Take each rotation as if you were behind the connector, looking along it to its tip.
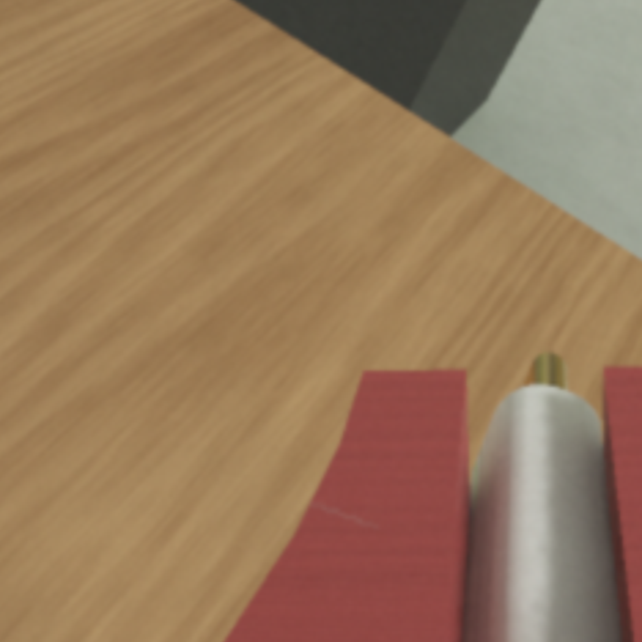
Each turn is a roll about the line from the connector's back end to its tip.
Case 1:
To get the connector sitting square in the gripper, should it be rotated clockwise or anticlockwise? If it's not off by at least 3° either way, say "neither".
Anticlockwise
